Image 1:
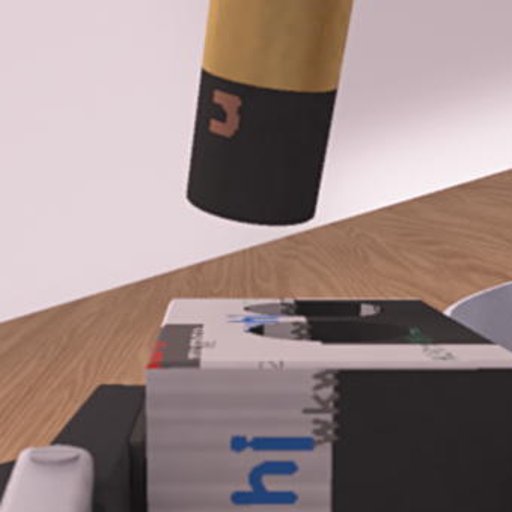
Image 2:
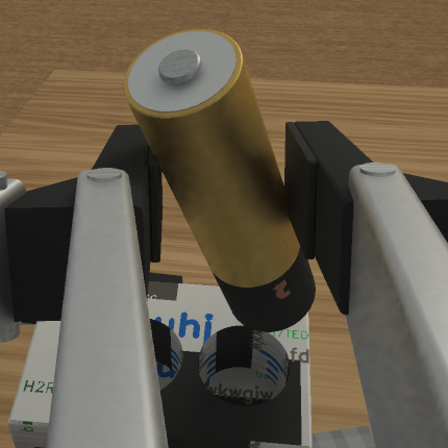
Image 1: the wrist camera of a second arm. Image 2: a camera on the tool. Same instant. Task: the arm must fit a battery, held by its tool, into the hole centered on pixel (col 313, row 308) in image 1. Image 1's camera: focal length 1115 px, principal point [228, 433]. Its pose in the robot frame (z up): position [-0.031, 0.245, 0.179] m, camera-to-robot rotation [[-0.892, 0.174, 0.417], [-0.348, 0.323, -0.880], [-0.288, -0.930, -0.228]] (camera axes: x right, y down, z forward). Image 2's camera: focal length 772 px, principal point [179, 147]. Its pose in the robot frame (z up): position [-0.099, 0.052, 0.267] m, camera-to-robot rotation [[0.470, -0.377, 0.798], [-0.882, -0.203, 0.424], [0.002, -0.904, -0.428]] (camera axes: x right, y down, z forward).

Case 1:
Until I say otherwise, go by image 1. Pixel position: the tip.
[250, 206]
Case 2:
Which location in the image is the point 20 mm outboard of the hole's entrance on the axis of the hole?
[315, 159]
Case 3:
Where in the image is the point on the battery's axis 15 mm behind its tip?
[266, 97]
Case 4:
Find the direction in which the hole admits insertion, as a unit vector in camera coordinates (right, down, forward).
[0.00, 0.98, 0.22]
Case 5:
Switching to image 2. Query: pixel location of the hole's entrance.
[243, 363]
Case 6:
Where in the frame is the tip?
[271, 292]
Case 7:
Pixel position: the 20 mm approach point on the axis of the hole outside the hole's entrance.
[248, 306]
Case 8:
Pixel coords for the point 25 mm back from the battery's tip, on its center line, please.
[243, 224]
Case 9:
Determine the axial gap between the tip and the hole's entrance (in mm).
14
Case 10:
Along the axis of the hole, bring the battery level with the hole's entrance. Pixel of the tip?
[267, 331]
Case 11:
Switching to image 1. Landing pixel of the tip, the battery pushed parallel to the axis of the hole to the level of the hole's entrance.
[250, 305]
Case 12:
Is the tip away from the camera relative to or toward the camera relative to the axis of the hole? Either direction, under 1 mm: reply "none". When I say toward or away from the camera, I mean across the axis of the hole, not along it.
away
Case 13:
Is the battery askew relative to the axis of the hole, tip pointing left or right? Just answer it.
left
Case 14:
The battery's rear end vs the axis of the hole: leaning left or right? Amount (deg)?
9° right
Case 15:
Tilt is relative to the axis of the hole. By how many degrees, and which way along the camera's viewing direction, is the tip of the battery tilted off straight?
15° away from the camera
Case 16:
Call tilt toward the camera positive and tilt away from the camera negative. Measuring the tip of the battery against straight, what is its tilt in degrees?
-15°
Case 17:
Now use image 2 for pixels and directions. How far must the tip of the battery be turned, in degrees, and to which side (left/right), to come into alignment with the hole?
15 degrees, left
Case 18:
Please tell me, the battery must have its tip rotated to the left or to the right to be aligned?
To the left.
